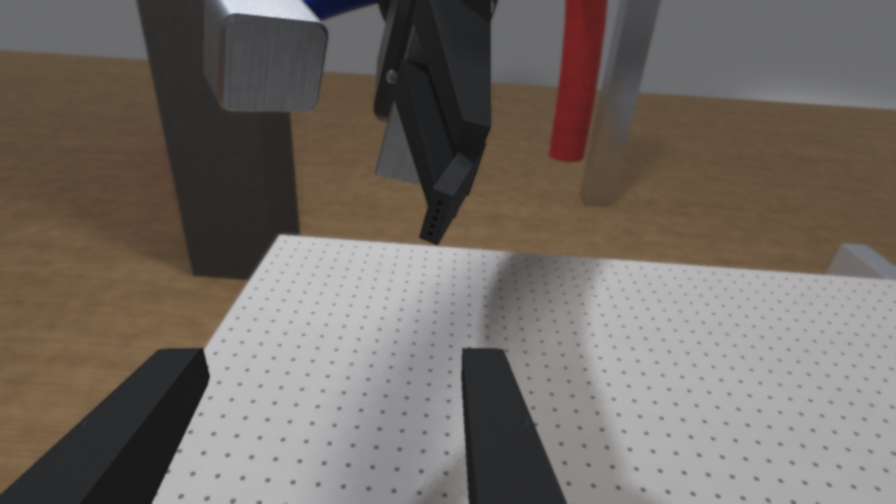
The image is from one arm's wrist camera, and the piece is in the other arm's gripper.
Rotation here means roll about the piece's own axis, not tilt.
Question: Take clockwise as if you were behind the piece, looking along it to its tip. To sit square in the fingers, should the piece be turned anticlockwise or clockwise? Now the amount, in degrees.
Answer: 3 degrees anticlockwise
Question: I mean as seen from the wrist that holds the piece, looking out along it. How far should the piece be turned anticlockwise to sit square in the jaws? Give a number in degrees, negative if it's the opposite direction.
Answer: 3
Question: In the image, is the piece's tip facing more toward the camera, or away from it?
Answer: Toward
